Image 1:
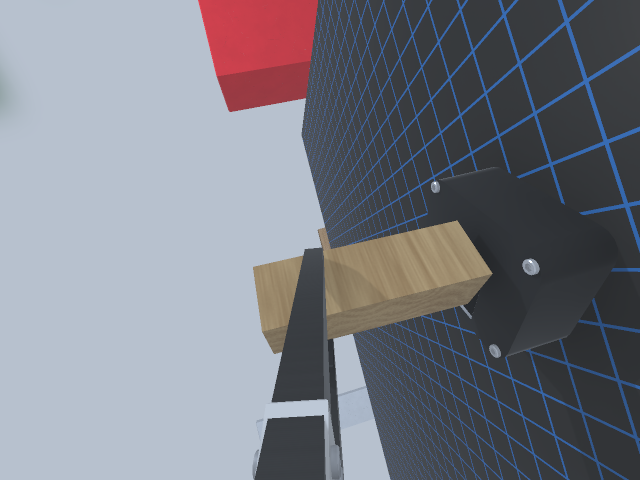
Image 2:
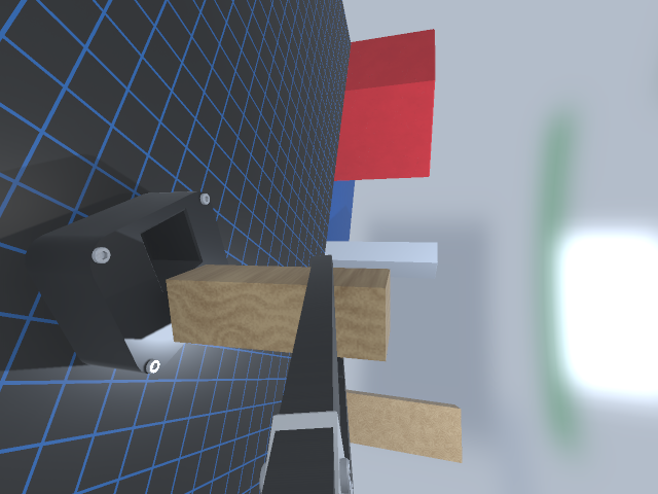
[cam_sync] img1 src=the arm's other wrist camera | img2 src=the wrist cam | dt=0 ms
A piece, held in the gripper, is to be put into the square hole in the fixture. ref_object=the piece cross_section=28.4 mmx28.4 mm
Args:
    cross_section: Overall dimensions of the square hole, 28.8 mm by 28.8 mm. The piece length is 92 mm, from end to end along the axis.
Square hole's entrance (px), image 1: (458, 278)
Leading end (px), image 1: (462, 263)
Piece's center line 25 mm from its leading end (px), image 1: (411, 275)
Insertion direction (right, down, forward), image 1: [0.96, -0.24, 0.13]
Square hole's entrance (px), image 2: (175, 249)
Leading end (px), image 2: (191, 300)
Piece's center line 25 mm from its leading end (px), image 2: (238, 303)
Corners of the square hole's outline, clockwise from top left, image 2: (141, 234), (185, 210), (201, 261), (164, 291)
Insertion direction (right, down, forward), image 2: [-0.96, -0.02, 0.27]
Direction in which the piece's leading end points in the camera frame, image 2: [-0.97, -0.01, 0.24]
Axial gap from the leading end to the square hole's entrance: 8 mm
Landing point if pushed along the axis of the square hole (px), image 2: (176, 299)
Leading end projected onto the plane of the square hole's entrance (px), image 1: (478, 258)

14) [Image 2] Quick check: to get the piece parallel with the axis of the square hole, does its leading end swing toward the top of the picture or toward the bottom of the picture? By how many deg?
1 deg up

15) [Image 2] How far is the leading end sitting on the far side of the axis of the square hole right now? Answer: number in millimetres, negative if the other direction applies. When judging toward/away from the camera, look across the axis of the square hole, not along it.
4

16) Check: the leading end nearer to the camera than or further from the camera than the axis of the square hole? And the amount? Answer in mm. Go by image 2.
4 mm further

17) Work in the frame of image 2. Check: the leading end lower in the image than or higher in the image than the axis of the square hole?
Lower

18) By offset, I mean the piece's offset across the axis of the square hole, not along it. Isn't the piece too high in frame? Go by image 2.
No

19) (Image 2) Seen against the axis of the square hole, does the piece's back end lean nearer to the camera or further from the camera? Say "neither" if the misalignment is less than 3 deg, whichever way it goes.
neither

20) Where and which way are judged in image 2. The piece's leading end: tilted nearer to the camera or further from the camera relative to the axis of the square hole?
Nearer

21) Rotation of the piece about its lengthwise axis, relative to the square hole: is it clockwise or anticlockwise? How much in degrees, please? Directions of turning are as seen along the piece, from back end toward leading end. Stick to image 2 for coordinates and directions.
16 deg clockwise

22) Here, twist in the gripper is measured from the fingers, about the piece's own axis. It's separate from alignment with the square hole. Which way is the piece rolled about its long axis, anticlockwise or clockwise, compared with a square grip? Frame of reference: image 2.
Clockwise
